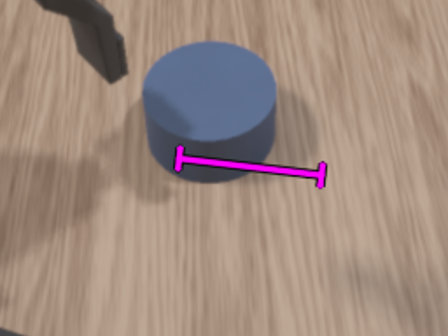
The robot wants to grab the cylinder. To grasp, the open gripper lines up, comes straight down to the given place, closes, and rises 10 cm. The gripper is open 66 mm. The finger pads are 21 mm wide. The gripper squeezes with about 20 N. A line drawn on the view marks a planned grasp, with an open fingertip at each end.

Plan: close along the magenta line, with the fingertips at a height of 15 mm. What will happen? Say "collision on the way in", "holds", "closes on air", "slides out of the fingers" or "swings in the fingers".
collision on the way in
